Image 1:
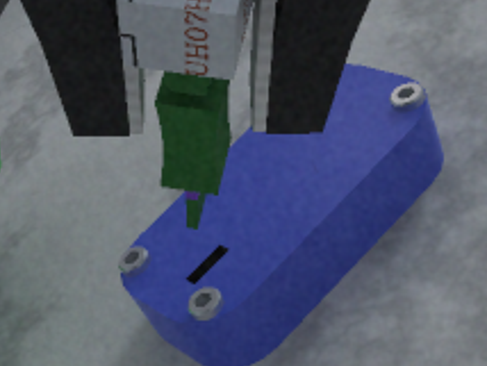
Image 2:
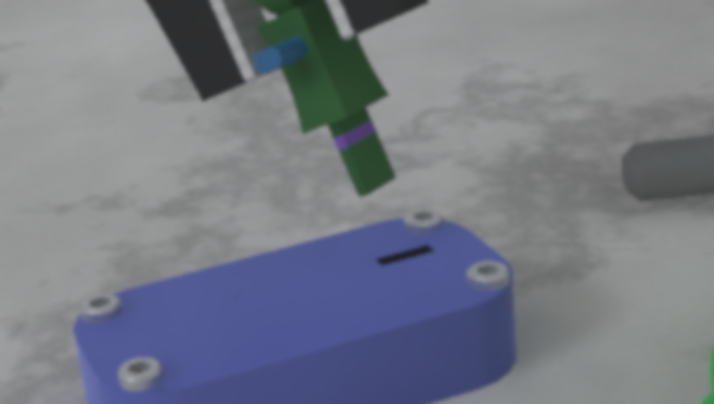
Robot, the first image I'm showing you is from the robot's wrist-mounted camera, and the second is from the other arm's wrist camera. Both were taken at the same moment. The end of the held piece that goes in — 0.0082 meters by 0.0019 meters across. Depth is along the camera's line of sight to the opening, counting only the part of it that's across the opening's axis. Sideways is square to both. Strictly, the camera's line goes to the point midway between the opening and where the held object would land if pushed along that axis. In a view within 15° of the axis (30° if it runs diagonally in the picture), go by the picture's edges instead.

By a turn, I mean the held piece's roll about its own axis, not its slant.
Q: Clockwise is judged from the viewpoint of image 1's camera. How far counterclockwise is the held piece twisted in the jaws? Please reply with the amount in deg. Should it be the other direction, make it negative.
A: -11.9
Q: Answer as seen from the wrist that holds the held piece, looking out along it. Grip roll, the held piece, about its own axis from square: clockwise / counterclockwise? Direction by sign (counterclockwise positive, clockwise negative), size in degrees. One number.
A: -11.9
